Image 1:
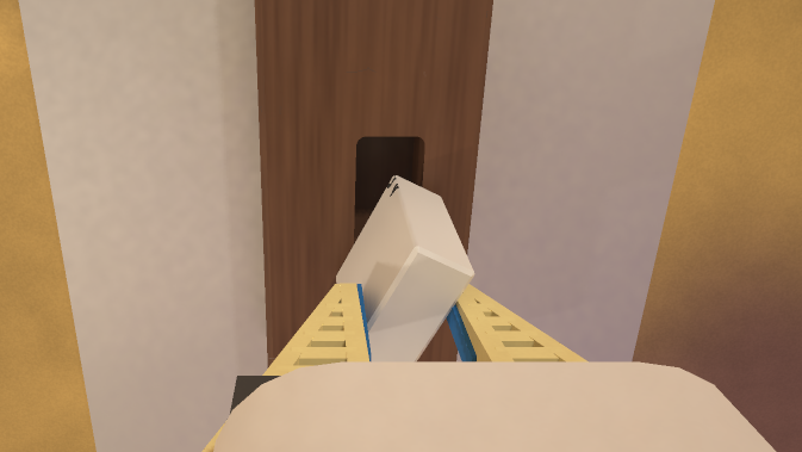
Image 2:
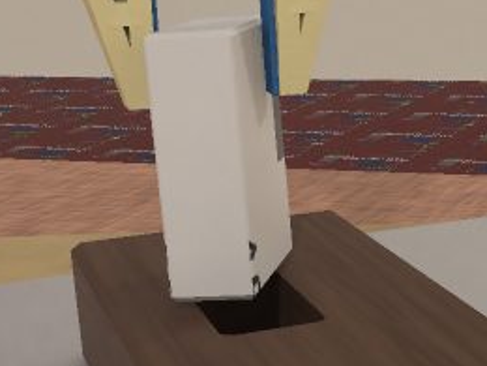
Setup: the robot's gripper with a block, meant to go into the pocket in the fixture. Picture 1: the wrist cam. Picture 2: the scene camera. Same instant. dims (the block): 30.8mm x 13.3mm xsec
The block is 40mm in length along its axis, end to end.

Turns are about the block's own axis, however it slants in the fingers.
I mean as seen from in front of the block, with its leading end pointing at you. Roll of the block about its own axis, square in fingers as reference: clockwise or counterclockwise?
Counterclockwise
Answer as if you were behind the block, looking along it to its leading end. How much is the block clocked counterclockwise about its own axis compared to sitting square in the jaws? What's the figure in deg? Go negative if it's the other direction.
-26
